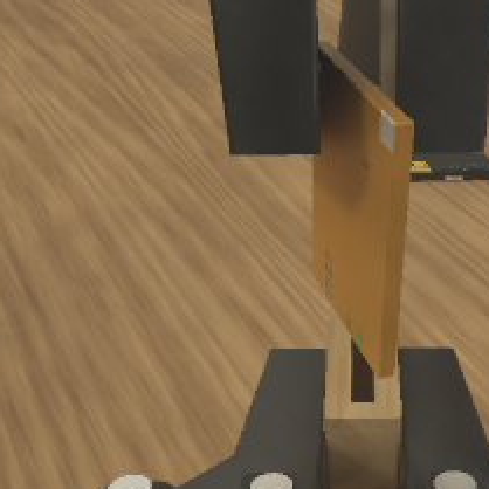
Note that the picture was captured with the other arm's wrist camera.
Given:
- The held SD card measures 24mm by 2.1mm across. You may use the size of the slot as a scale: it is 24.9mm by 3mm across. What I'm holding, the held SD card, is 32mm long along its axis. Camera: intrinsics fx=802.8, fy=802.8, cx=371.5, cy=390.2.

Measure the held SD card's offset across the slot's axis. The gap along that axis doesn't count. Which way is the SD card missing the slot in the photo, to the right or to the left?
It's missing it to the left.
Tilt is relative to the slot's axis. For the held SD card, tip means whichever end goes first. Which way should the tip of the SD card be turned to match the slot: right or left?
Right
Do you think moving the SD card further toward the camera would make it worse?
Yes
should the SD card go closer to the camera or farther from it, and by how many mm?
farther from the camera, 1.3 mm
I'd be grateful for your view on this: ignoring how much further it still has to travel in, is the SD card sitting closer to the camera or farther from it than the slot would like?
closer
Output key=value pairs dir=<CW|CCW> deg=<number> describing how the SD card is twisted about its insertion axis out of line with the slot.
dir=CCW deg=21.6
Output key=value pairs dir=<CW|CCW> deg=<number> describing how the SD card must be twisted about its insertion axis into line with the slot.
dir=CW deg=21.6
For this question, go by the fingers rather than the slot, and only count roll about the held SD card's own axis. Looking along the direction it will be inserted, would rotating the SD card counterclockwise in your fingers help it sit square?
No
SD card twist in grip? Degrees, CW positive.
-18.4°
